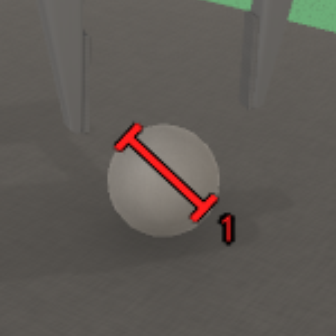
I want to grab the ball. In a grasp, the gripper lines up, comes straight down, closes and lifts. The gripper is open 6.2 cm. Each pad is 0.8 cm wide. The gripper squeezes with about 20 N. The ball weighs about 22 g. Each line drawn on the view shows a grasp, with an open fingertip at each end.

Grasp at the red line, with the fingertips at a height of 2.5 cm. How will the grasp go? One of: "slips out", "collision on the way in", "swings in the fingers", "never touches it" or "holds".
holds
